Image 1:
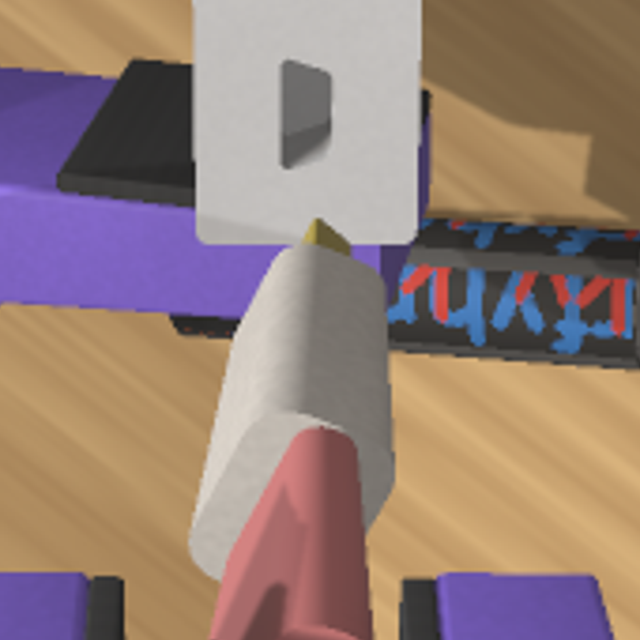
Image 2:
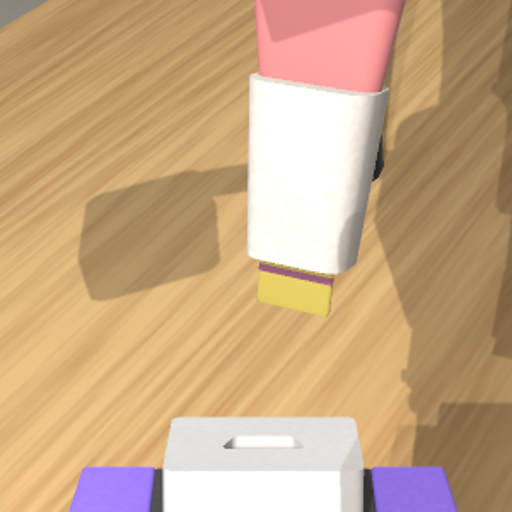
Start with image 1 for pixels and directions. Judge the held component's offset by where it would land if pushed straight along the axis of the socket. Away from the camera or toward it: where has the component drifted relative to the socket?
Away from it
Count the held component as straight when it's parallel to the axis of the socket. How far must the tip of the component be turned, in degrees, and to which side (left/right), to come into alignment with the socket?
4 degrees, left
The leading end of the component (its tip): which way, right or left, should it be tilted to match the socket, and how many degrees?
Left, 4°
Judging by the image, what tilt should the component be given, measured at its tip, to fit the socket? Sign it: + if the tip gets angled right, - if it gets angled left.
-4°
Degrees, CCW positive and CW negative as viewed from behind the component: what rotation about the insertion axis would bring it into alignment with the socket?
23°
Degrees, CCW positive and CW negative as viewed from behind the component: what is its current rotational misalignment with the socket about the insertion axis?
-23°
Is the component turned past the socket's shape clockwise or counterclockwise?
clockwise
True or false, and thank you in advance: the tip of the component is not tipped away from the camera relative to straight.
True
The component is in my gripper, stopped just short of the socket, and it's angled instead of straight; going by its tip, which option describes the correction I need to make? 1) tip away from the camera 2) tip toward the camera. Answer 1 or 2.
1
